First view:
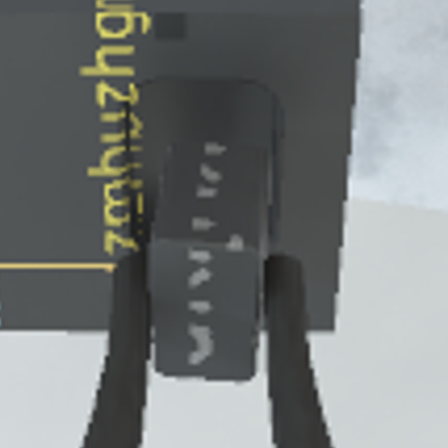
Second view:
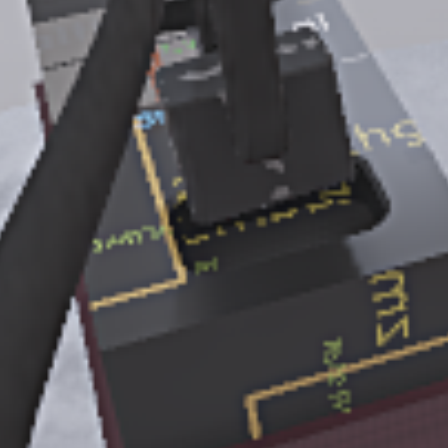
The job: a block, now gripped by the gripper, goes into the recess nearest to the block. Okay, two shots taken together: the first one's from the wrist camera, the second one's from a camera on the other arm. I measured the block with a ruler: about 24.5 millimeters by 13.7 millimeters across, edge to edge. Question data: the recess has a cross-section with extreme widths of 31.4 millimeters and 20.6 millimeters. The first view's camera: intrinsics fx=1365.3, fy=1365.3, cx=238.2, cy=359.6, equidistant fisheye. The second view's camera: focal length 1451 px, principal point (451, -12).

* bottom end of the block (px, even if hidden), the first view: (218, 211)
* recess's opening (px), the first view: (200, 178)
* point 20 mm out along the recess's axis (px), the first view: (199, 271)
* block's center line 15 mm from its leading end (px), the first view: (207, 288)
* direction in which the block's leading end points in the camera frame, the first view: [0.08, -0.73, 0.68]
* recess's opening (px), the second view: (275, 208)
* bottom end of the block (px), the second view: (269, 181)
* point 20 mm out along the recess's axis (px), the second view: (257, 99)
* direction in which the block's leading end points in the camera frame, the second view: [0.15, 0.89, 0.42]
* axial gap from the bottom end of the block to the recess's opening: 6.9 mm
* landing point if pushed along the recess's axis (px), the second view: (275, 218)
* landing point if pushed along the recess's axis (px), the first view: (218, 181)
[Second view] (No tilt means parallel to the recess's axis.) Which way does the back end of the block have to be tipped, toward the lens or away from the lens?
Toward the lens
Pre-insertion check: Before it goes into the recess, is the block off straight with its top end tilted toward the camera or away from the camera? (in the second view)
Its top end is tilted 5° away from the camera.
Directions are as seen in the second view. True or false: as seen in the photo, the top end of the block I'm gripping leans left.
True
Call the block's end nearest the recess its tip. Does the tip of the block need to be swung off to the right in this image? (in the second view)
No.
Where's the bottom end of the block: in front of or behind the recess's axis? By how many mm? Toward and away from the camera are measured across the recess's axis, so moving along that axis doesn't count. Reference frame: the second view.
2.5 mm in front
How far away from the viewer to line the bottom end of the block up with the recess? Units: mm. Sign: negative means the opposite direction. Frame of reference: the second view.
2.5
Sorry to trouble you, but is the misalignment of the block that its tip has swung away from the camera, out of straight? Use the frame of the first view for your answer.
No
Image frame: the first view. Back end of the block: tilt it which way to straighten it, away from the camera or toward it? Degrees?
Toward the camera, 3°
